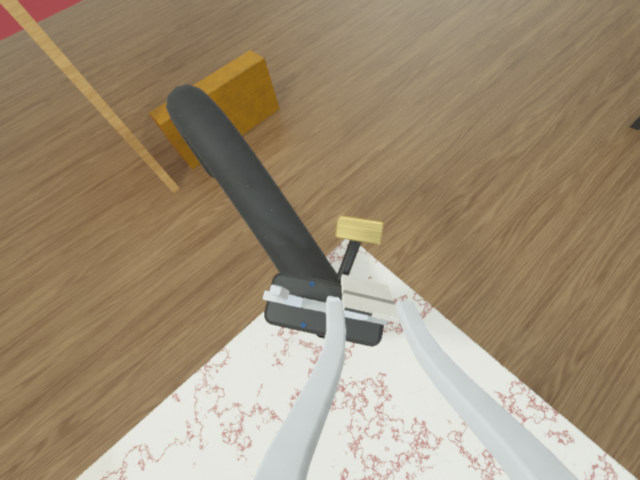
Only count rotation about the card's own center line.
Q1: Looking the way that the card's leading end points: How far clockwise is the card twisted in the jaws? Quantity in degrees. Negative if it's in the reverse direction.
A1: 13.0

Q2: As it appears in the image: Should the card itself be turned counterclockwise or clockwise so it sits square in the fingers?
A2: counterclockwise

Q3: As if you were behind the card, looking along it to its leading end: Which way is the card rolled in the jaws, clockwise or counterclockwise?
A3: clockwise

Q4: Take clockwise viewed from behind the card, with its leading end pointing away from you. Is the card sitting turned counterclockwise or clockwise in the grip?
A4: clockwise
